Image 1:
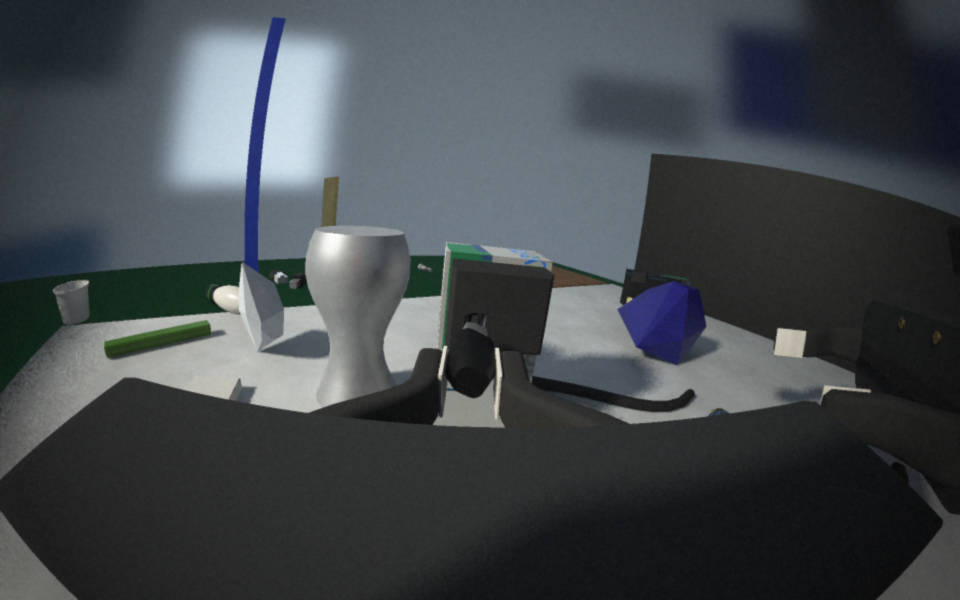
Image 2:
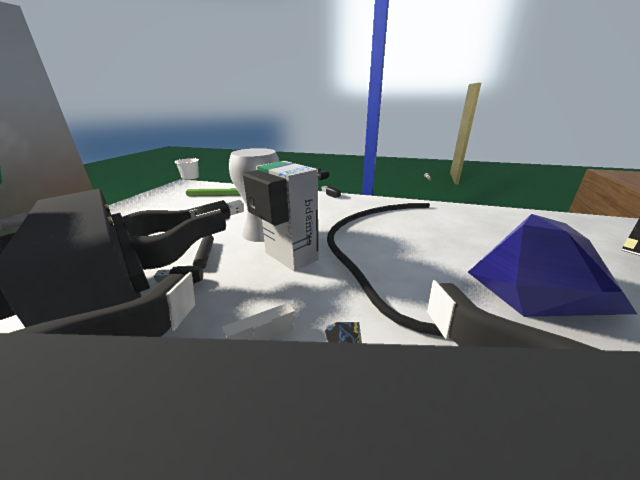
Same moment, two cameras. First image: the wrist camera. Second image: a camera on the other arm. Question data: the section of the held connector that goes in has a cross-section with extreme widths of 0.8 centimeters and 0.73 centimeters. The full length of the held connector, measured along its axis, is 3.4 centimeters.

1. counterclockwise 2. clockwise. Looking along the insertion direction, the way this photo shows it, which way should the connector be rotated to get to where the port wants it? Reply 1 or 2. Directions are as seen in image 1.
1
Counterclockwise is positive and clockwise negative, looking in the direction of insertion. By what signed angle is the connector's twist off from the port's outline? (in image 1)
-23°
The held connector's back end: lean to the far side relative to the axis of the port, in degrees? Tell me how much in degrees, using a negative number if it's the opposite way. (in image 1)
1
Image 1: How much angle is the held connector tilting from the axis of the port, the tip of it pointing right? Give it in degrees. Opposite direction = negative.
5
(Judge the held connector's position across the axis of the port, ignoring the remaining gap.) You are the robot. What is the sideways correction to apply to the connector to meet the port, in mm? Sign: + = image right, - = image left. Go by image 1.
+1 mm
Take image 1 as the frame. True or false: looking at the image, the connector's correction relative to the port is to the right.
True
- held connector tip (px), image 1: (472, 333)
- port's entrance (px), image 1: (474, 323)
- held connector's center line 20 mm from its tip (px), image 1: (471, 359)
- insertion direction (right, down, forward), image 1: [-0.09, -0.28, 0.96]
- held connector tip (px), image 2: (242, 205)
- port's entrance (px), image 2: (251, 202)
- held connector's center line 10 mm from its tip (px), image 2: (229, 208)
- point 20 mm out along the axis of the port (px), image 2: (227, 208)
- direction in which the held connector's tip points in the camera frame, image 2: [0.79, -0.32, 0.53]
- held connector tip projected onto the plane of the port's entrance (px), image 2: (250, 202)
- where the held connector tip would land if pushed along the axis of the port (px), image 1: (470, 325)
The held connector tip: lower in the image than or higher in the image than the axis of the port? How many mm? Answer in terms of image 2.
0 mm
